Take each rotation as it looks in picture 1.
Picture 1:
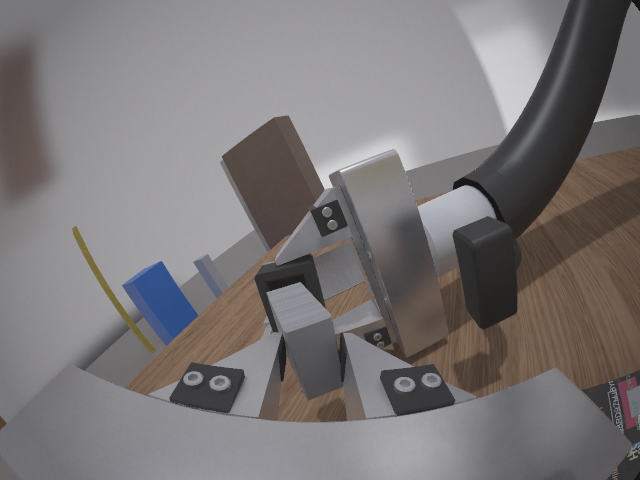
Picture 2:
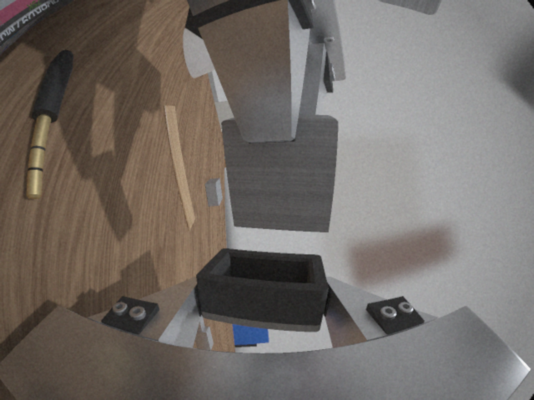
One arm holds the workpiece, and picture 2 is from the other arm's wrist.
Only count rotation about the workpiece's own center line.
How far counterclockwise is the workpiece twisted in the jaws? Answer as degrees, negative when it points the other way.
13

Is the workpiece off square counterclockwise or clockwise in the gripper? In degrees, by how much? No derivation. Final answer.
13 degrees counterclockwise
